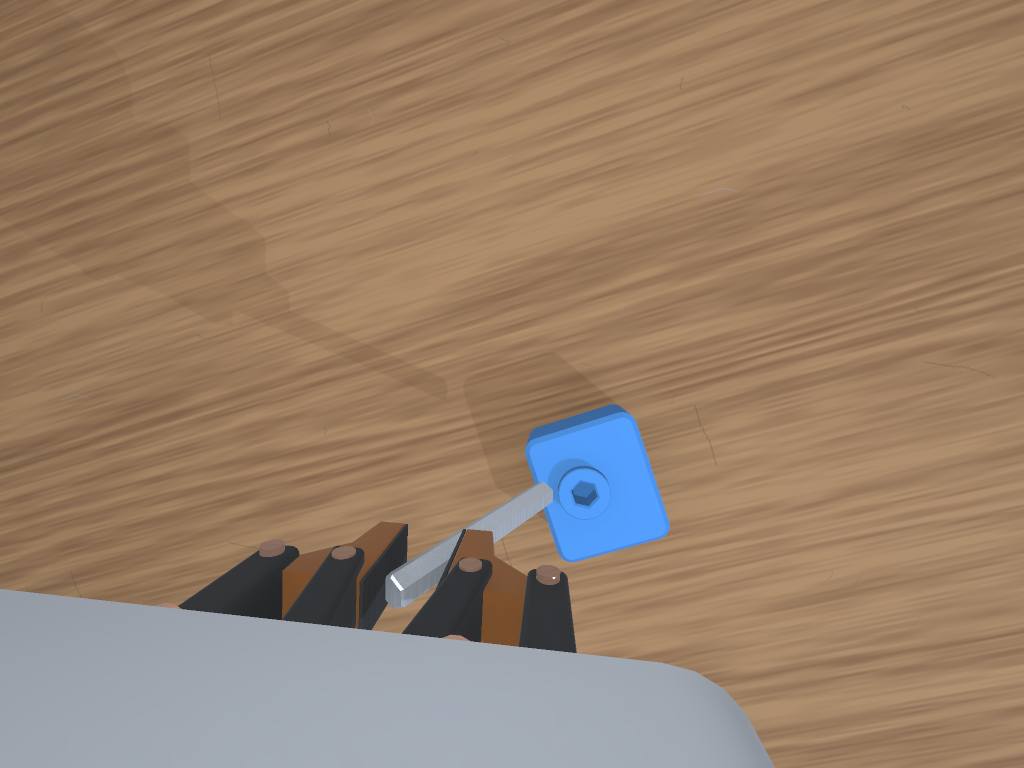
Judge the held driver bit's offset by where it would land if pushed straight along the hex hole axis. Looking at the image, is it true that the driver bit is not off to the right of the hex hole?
Yes
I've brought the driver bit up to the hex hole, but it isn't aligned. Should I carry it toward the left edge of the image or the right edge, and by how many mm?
The right edge, 13.5 mm
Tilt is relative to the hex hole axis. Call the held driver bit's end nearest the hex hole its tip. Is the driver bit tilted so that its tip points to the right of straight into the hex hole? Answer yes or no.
yes
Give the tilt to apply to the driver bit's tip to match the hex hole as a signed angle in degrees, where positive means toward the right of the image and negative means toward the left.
-30°
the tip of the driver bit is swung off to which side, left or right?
right
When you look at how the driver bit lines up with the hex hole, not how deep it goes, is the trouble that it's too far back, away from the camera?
No
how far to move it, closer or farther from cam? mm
farther, 3.7 mm
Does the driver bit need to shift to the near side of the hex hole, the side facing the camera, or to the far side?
far
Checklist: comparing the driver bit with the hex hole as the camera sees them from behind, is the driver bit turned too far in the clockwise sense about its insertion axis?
Yes
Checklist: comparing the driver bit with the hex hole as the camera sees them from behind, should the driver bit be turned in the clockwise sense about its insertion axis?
No
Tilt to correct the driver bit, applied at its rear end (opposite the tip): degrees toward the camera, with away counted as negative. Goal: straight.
3°
